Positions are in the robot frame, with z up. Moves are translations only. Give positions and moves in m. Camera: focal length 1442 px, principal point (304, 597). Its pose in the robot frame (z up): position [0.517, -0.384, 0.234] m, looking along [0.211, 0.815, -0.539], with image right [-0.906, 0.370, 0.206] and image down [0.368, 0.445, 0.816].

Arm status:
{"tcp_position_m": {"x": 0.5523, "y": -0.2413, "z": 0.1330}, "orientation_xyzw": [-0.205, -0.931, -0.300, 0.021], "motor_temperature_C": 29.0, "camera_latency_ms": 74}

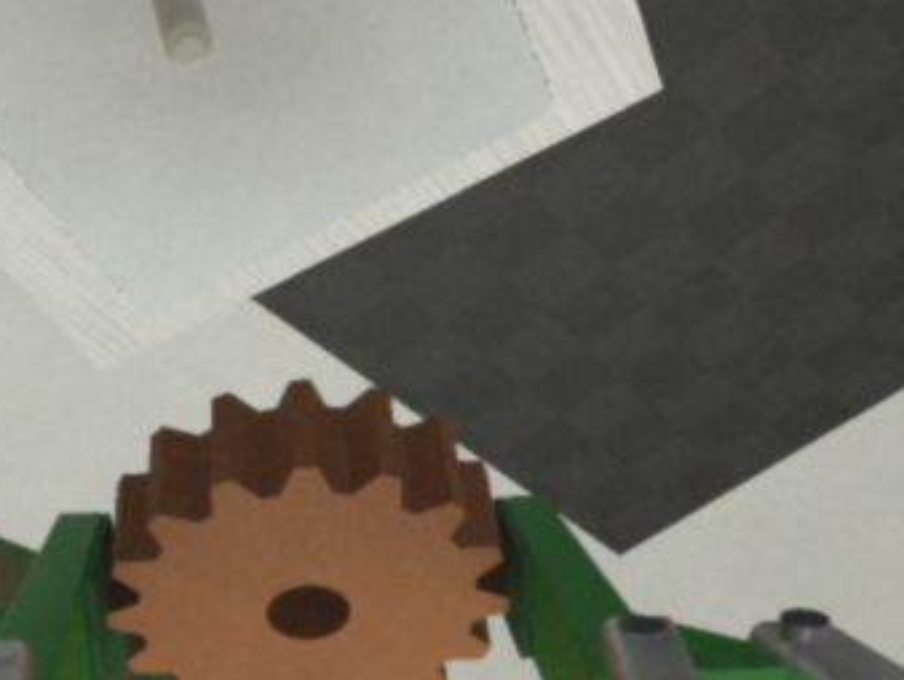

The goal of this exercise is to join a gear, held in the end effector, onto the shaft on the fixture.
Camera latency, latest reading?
74 ms

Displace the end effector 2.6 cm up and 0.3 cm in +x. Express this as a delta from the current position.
{"x": 0.0030, "y": 0.0000, "z": 0.0260}
